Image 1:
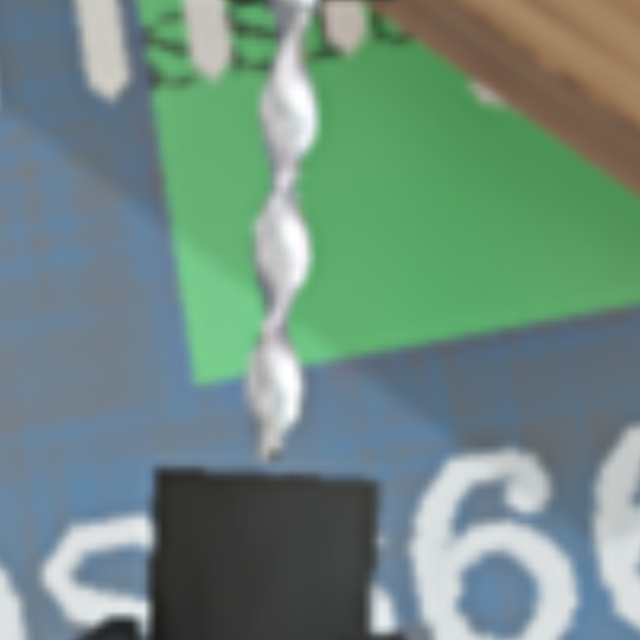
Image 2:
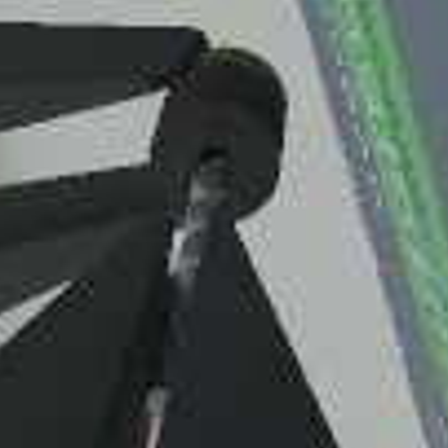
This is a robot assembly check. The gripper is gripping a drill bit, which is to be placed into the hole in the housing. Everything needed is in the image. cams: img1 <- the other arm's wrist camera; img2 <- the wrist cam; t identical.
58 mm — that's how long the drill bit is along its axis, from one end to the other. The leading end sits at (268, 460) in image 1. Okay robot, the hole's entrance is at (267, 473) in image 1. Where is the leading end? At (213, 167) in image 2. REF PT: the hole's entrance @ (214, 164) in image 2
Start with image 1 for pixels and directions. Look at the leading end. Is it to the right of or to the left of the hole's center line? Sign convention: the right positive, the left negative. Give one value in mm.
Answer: 0.0
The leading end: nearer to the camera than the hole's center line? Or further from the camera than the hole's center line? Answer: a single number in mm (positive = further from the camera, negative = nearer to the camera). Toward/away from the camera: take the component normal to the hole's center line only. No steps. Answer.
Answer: 0.0
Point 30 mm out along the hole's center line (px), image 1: (290, 52)
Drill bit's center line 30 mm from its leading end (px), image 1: (291, 38)
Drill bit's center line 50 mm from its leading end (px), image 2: (172, 360)
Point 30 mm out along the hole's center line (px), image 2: (192, 267)
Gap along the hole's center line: 1.0 mm
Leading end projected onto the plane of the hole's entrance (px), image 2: (214, 164)
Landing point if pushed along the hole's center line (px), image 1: (267, 473)
